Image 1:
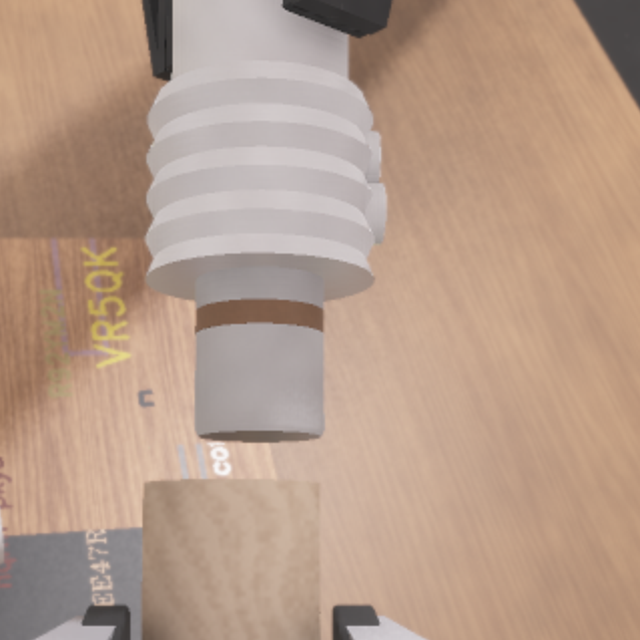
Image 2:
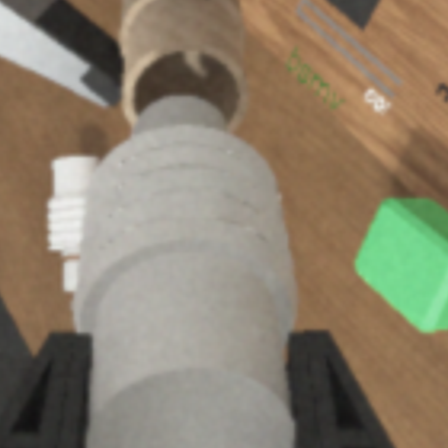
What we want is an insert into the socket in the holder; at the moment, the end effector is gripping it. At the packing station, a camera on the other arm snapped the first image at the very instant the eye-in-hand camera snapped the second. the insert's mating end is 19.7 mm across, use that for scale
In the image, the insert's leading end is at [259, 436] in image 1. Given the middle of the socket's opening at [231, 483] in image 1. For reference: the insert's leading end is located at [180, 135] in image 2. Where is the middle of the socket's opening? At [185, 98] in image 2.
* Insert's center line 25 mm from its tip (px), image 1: [259, 274]
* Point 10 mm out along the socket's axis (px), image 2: [187, 124]
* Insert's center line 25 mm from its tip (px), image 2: [183, 212]
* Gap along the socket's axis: 0.72 cm
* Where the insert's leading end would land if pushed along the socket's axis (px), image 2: [179, 116]
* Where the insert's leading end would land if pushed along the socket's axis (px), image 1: [259, 484]
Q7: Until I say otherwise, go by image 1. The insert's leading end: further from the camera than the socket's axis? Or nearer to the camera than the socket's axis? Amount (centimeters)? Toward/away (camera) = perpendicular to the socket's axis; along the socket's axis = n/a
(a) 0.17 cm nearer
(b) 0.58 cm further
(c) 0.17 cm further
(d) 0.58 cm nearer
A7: c
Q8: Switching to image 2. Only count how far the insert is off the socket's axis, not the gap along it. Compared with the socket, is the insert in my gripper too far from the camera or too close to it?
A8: It's too far from the camera.
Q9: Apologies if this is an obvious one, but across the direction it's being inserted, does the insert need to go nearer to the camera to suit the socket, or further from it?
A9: nearer
